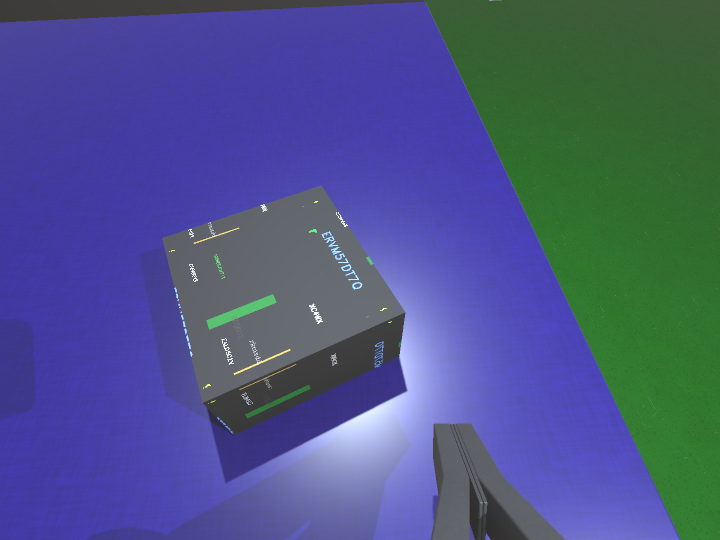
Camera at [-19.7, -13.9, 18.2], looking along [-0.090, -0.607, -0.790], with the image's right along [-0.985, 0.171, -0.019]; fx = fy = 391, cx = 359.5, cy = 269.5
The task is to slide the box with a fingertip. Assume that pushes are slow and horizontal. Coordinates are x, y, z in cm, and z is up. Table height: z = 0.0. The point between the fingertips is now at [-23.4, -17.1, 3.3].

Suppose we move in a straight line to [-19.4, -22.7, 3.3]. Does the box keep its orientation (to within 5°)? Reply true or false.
true

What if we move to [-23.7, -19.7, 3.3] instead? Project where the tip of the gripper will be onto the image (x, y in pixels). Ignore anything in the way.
[439, 371]

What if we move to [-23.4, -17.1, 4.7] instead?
[459, 429]

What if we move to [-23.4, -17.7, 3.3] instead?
[447, 423]

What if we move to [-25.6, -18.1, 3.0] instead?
[498, 406]
